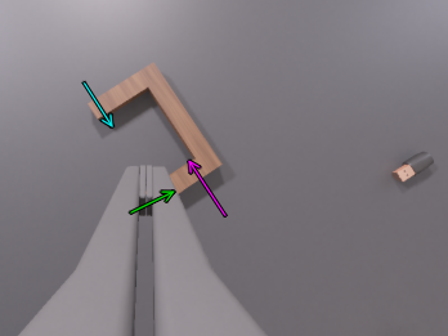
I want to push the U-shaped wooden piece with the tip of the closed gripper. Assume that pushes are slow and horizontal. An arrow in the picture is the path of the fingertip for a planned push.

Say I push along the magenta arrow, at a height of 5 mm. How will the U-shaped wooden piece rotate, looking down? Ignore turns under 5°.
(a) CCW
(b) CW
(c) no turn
c
